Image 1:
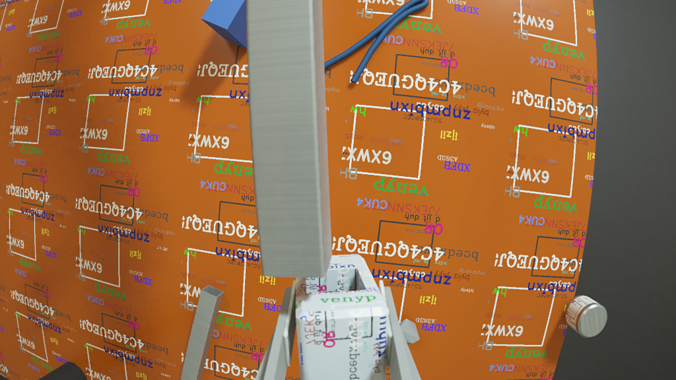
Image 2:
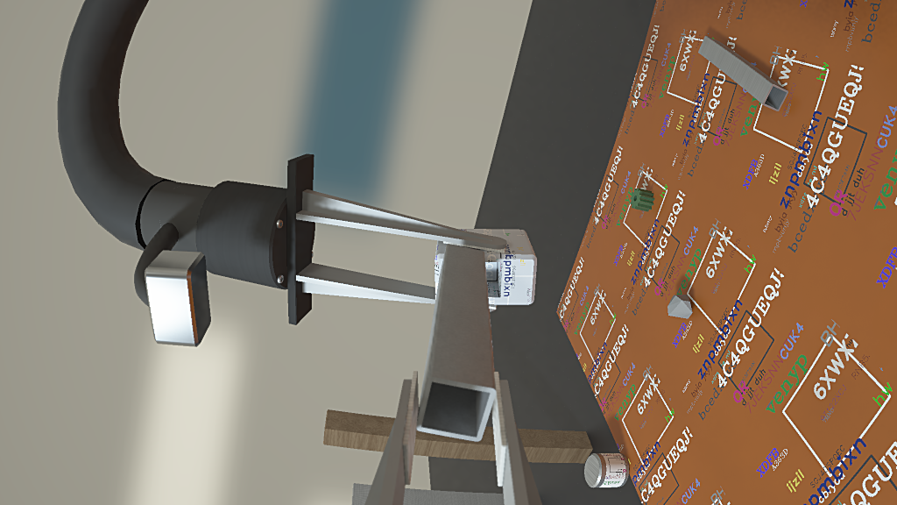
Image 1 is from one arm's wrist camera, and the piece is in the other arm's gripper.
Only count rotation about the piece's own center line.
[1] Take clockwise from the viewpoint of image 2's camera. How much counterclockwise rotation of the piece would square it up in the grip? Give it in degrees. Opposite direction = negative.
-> 11.5

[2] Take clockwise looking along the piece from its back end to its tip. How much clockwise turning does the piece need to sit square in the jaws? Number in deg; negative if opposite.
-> -11.5
